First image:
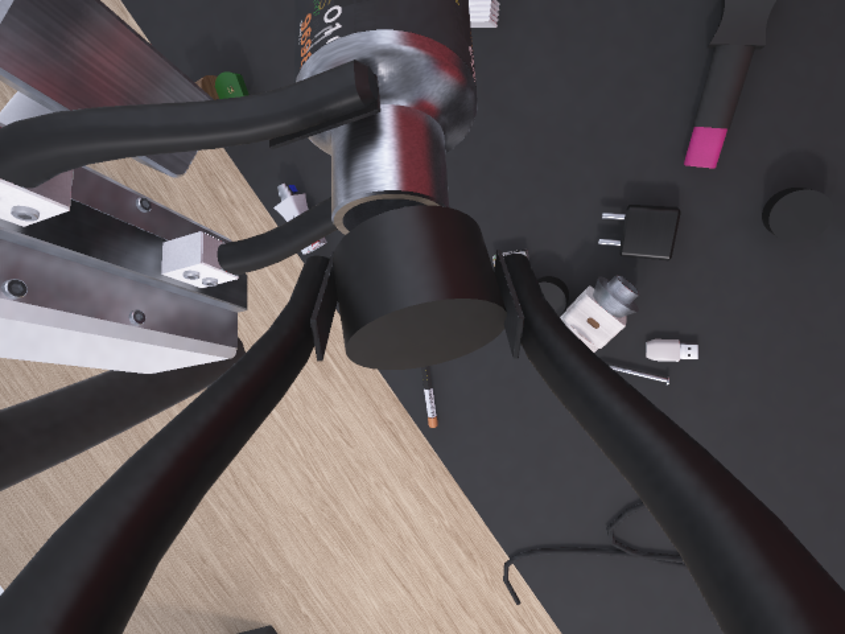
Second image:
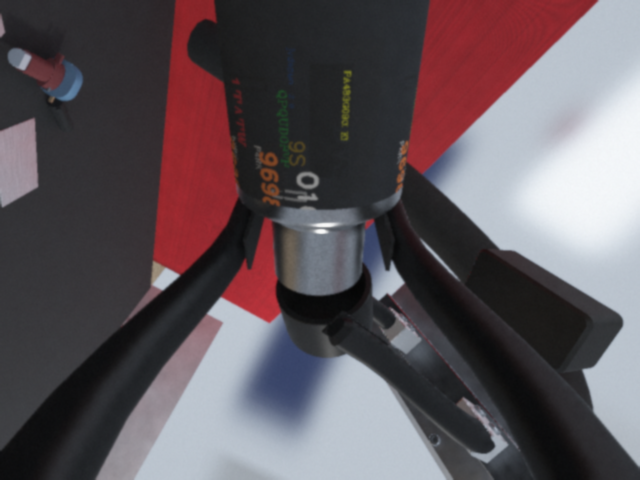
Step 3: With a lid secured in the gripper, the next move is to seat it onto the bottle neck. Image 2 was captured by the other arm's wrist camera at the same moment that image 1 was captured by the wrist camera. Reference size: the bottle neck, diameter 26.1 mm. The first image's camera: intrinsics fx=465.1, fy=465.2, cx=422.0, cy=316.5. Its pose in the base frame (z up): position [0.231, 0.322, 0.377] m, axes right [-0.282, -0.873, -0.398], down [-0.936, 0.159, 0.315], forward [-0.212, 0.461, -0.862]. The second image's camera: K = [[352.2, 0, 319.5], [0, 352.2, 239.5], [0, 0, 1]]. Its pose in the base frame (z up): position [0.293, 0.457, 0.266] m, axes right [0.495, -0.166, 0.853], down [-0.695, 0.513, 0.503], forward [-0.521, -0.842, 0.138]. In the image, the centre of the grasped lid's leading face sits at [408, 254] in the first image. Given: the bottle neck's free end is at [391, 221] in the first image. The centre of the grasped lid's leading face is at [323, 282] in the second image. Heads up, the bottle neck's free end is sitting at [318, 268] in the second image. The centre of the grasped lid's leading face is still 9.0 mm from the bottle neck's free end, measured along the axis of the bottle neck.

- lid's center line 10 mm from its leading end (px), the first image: [417, 295]
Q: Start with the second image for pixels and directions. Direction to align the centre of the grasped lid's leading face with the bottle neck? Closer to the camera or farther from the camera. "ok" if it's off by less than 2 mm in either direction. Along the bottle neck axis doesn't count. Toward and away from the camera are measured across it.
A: closer
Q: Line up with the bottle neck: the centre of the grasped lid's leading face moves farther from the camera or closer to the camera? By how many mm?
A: 4.3 mm closer
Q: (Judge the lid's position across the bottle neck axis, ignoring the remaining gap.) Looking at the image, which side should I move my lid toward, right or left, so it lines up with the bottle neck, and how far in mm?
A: Left, 1.6 mm
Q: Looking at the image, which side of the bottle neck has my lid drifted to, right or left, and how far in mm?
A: Right, 1.6 mm
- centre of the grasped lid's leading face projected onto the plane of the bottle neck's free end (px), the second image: [323, 260]
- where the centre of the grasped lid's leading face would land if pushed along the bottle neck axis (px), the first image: [406, 215]
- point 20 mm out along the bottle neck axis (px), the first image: [394, 309]
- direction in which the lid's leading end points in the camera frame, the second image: [-0.12, -0.72, -0.68]
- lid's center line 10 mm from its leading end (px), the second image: [326, 301]
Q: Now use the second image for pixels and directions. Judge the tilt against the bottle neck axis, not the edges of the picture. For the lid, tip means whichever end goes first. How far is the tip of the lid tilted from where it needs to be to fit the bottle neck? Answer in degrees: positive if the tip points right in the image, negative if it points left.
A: -7°
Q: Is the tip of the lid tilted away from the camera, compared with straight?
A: No
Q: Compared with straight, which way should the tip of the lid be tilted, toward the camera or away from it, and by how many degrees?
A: Away from the camera, 12°
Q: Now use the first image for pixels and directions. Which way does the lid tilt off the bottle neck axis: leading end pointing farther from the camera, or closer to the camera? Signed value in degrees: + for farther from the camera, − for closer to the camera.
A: 12
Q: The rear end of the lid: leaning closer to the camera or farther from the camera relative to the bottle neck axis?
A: closer
